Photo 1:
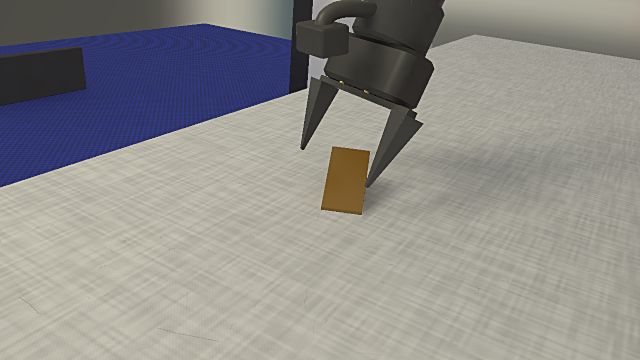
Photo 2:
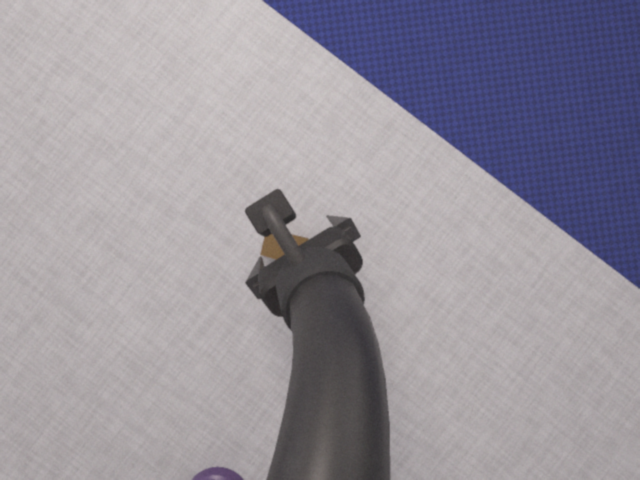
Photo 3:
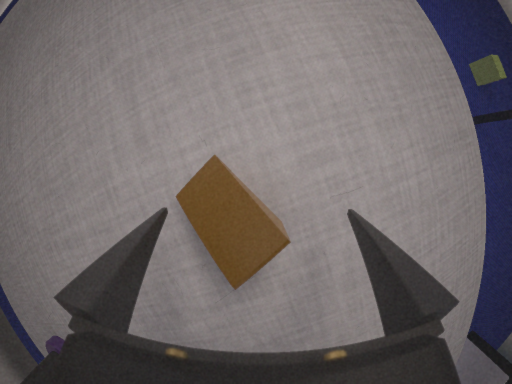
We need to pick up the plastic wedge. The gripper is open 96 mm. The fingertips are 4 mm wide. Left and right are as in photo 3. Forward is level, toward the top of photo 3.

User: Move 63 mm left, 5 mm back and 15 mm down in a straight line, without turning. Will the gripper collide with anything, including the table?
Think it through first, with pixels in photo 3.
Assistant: Path of the gripper's tip: [257, 212] to [156, 213]
Height above the table: 25 mm to 10 mm
After 34 mm, a finger hits the plastic wedge at [289, 239].
Answer: Yes.
